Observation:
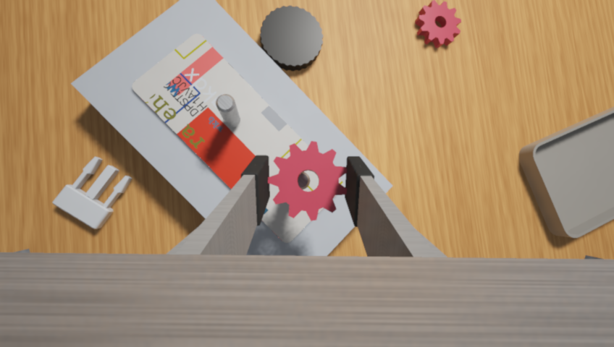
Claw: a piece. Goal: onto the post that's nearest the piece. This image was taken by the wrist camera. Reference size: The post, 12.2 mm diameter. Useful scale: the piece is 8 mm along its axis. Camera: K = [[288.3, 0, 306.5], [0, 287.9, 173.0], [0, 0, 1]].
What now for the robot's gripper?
Tilt the piece's back end 8.2 deg right, pivoting on its leading end. Shift the piece 2.5 mm left and 1.3 mm up in the image. Then push it straight on.

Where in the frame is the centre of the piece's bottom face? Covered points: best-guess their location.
[308, 181]

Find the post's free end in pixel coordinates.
[301, 180]

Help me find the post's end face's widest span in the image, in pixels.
14 px

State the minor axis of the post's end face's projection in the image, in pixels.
14 px

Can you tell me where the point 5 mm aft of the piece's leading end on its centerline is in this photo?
[308, 180]

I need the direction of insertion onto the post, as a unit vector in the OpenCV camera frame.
[-0.14, 0.09, 0.99]

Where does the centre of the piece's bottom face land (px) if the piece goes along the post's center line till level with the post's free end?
[304, 182]
